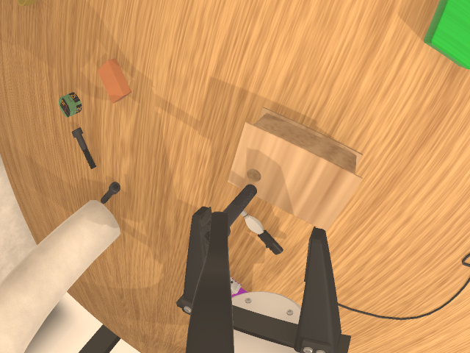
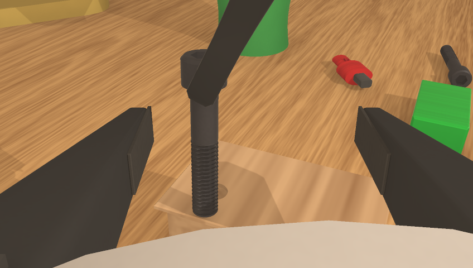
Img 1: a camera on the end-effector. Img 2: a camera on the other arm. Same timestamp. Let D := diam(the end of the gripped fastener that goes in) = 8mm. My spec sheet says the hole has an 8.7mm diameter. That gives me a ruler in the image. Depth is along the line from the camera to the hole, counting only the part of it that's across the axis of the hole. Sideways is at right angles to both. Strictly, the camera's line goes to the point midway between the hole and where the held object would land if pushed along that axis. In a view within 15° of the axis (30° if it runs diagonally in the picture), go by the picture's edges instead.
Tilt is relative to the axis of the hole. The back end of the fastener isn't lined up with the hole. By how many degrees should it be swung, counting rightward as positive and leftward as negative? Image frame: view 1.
+3°
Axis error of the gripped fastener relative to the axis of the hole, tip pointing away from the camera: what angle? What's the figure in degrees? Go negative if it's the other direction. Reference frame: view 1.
5
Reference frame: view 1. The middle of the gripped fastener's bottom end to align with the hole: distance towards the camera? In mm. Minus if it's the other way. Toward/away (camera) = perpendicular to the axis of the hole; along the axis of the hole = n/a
9.5
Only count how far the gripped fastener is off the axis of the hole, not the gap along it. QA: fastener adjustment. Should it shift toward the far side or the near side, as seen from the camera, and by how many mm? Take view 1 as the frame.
Near side, 9.5 mm
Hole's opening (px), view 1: [254, 175]
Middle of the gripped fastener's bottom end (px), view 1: [251, 189]
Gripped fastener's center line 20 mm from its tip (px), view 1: [237, 206]
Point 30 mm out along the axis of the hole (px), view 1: [231, 205]
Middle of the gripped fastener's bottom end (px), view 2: [205, 210]
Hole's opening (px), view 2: [214, 191]
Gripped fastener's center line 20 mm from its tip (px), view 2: [204, 153]
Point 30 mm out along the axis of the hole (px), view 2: [213, 111]
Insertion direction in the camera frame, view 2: [-0.01, 0.85, 0.53]
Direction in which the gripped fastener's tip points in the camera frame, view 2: [-0.02, 0.90, 0.44]
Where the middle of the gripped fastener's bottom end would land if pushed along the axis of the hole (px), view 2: [205, 211]
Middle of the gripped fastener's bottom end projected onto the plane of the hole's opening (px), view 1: [251, 189]
